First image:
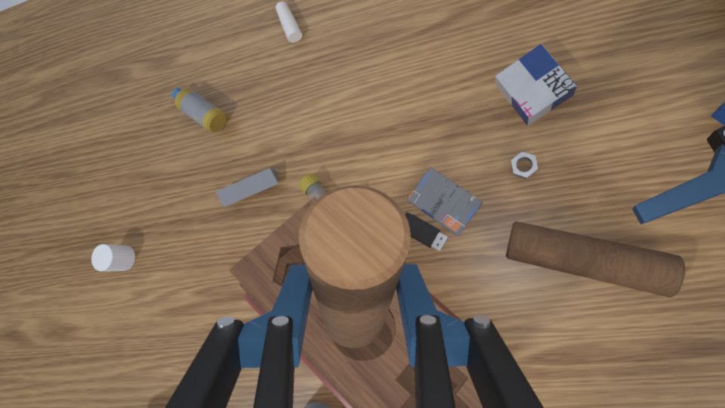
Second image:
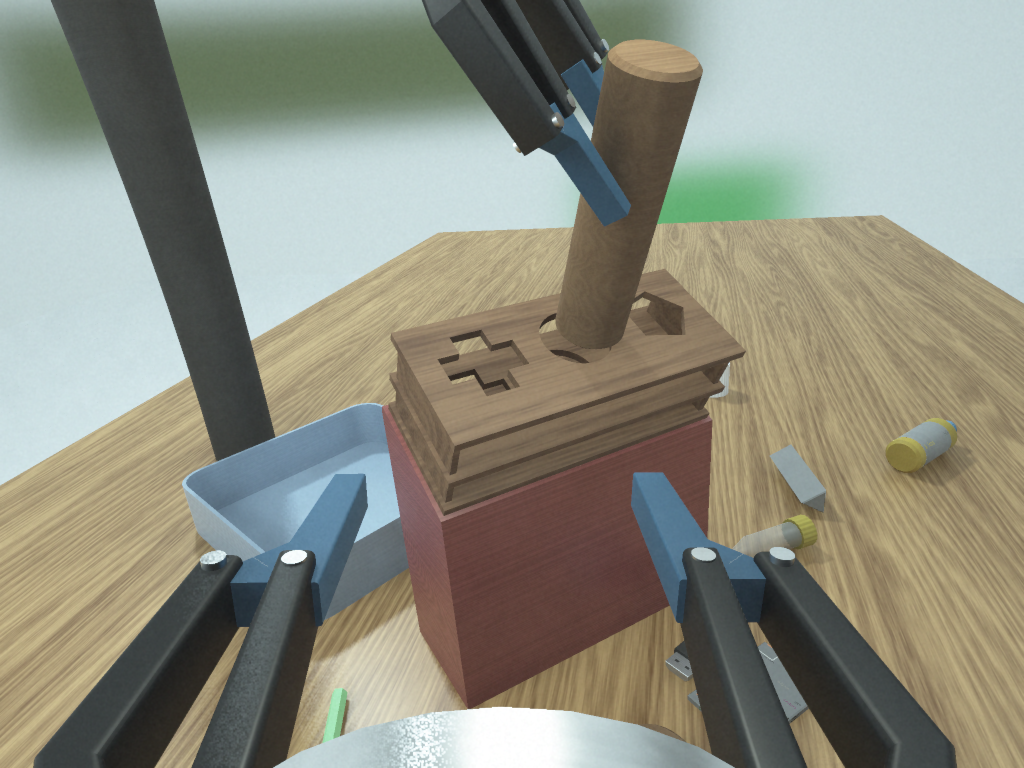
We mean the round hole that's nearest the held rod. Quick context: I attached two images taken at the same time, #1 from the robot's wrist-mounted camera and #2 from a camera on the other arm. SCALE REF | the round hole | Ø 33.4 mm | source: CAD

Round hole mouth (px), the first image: x=363, y=326
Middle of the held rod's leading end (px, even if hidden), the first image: x=353, y=317
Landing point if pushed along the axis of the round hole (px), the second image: x=587, y=333
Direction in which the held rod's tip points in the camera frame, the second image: [-0.10, 0.69, 0.72]
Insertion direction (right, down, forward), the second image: [-0.16, 0.67, 0.72]
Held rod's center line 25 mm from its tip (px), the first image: x=353, y=306
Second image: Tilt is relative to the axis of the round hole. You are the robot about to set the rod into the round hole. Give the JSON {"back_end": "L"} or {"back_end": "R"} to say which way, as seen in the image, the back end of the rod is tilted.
{"back_end": "L"}
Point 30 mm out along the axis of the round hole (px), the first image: x=364, y=311
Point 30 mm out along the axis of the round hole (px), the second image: x=592, y=284
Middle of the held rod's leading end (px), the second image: x=588, y=328
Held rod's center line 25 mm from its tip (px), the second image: x=599, y=284
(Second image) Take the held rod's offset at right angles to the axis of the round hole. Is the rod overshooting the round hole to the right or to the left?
right
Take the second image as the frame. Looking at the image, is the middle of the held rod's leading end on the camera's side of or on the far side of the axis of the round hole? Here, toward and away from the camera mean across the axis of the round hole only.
Far side
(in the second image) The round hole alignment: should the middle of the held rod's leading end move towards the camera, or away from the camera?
Towards
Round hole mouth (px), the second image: x=575, y=336
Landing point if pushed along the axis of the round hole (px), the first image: x=353, y=318
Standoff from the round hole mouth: 2.9 mm
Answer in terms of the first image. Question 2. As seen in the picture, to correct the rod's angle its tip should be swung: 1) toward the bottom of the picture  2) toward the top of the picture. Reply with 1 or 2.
1
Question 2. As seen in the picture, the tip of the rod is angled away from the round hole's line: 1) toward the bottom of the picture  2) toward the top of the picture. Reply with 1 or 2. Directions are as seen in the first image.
2
